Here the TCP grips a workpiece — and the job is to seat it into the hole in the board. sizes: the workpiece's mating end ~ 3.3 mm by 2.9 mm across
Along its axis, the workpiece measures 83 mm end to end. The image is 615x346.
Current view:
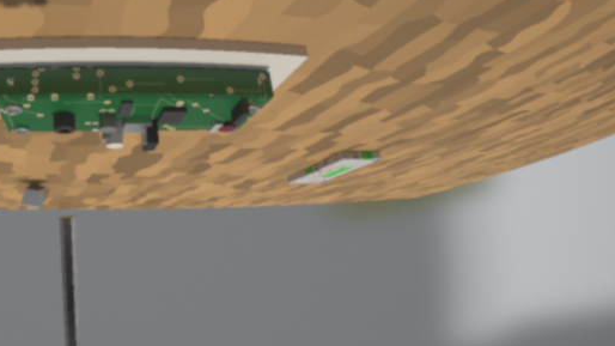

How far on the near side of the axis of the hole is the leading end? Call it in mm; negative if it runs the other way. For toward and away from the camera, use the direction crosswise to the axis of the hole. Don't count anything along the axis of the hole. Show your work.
Leading end at (67, 216), hole at (64, 131)
Gap along the axis ≈ 28.2 mm
Pushed straight in, it lands at (66, 91)
Its miss has a component of 38.9 px to the near side
Scale that way ≈ 1.34 px/mm
Offset = 38.9 / 1.34 = 29.0 mm
So: 29.0

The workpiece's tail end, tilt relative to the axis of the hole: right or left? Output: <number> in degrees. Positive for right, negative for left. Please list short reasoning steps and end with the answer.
Leading end at (67, 216)
20 mm back along its center line: (71, 306)
If it were straight, that would be at (68, 310)
The difference has a component of 2.5 px right
At about 4.73 px/mm, that's 2.5 / 4.73 = 0.5 mm
Its tail end leans asin(0.5 / 20) = 1° that way, so its leading end points left
So: 1

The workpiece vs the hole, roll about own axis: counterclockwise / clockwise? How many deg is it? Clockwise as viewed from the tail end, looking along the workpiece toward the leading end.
Can't tell exactly from this view: probably between 14 deg clockwise and 22 deg counterclockwise. A closer look or another angle would help.

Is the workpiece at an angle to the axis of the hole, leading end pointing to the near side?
yes

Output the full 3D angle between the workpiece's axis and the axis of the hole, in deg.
12 deg
